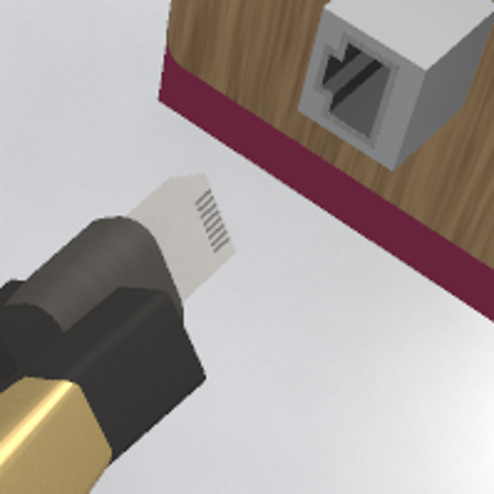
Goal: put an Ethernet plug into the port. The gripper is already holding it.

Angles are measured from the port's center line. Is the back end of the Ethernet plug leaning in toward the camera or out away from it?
toward

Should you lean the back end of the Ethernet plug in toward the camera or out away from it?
away

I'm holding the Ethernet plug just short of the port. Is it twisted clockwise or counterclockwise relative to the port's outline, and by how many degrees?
Counterclockwise, 38 degrees.

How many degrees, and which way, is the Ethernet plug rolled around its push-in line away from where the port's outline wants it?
38° counterclockwise.

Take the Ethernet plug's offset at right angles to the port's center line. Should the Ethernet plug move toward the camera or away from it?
toward
